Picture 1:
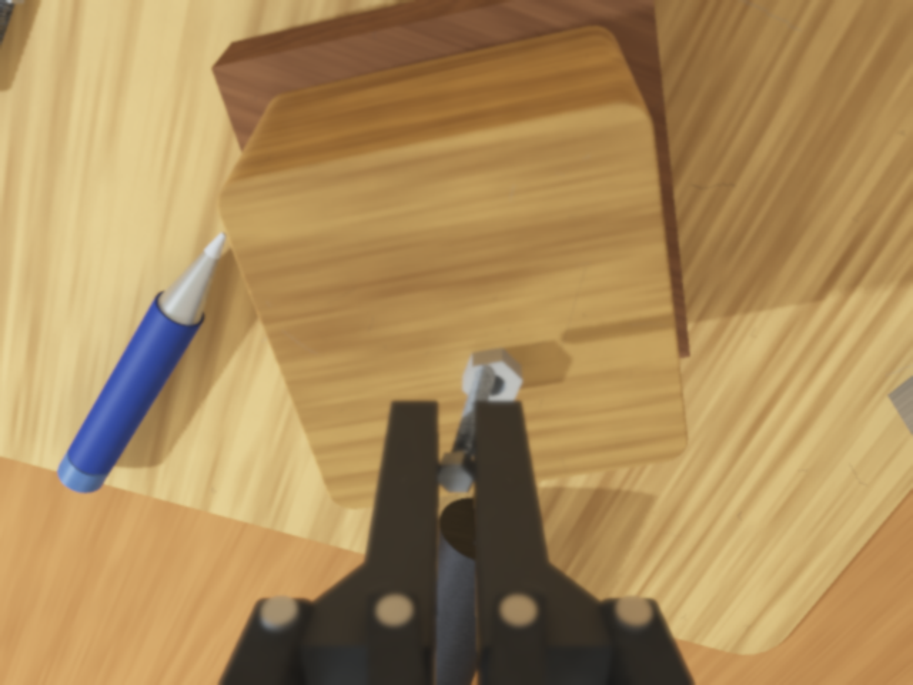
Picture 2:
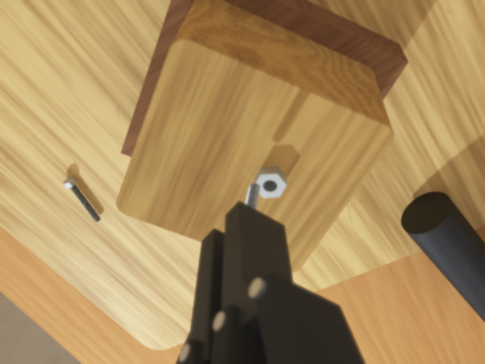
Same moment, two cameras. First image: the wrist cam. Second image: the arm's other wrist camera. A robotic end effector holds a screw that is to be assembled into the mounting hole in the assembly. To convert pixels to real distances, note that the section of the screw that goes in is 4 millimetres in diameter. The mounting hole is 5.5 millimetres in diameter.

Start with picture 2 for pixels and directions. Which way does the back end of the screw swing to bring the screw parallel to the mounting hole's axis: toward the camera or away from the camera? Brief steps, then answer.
If it were straight, the screw would be seen about 36° from end-on
It's seen about 45° from end-on
Its back end leans 45 - 36 = 9° away from the camera, so its tip points toward the camera
So: Toward
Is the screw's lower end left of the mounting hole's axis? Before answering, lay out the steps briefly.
Tip at (255, 186), mounting hole at (270, 186)
Gap along the axis ≈ 3.3 mm
Pushed straight in, it lands at (255, 181)
Its miss has a component of 14.7 px left
Scale that way ≈ 2.73 px/mm
Offset = 14.7 / 2.73 = 5.4 mm
So: Yes
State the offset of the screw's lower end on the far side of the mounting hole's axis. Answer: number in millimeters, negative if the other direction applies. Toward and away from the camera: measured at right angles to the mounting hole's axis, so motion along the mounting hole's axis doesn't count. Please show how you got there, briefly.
Picture 2: tip at (255, 186), mounting hole at (270, 186)
Picture 1: tip at (486, 372), mounting hole at (492, 385)
Let g be the gap along the axis, d the offset away from picture 2's camera, and s the offset to the right in picture 2
s ≈ -5.4 mm
In picture 2 it looks 0.3 mm out along the axis: 0.59 g + 0.81 d + 0.02 s = 0.3
In picture 1 it looks -1.2 mm across the axis (right is positive): -0.86 d + 0.52 s = -1.2
Solving: g = 3.3 mm, d = -1.9 mm
So: -1.9
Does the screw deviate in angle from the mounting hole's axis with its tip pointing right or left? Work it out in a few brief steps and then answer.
Tip at (255, 186)
10 mm back along its center line: (250, 206)
If it were straight, that would be at (253, 203)
The difference has a component of 2.5 px left
At about 2.89 px/mm, that's 2.5 / 2.89 = 0.9 mm
Its back end leans asin(0.9 / 10) = 5° that way, so its tip points right
So: Right
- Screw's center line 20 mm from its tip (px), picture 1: (467, 436)
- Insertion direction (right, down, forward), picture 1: [0.02, -0.54, 0.84]
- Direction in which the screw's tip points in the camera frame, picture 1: [0.19, -0.54, 0.82]
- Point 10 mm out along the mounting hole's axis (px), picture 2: (269, 202)
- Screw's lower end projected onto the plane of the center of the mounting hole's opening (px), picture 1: (485, 362)
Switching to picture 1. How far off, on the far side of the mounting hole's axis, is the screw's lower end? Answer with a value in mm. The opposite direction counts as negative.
-5.6
